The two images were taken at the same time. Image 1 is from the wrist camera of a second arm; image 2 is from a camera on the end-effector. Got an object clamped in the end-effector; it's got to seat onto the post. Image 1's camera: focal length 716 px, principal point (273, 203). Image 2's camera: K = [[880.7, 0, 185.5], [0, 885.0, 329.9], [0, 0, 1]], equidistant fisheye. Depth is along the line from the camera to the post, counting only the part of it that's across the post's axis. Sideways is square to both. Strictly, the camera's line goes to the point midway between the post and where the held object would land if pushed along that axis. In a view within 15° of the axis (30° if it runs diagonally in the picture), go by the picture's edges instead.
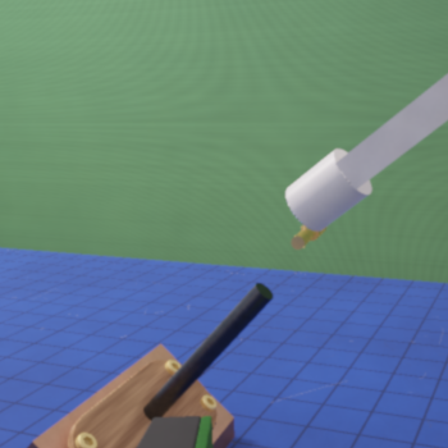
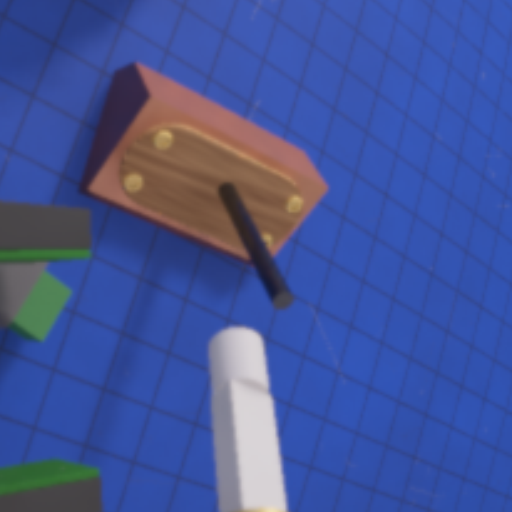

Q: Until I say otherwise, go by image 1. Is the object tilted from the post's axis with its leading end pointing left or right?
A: Left
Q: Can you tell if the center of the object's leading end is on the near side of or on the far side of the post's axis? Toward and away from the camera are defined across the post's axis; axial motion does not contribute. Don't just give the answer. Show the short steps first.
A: Image 1: leading end at (304, 209), post at (264, 290)
Image 2: leading end at (235, 345), post at (283, 301)
Let g be the gap along the axis, d the offset away from image 1's camera, and s the offset to the right in image 1
s ≈ -5.2 mm
In image 1 it looks 15.4 mm out along the axis: 0.91 g + 0.41 d + 0.01 s = 15.4
In image 2 it looks -11.2 mm across the axis (right is positive): 0.57 d - 0.82 s = -11.2
Solving: g = 29.2 mm, d = -27.1 mm
Answer: Near side
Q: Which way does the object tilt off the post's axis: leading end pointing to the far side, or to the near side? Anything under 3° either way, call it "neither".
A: Far side
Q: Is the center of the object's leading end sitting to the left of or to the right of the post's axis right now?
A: Left
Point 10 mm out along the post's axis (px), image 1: (292, 260)
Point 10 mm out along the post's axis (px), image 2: (298, 331)
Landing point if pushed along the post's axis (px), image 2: (194, 247)
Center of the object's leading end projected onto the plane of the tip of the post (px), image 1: (206, 317)
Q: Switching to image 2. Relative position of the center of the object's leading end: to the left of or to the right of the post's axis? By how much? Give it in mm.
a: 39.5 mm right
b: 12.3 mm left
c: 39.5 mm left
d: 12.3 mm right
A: b
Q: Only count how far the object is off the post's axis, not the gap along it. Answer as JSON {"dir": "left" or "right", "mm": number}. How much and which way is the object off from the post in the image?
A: {"dir": "left", "mm": 12.3}
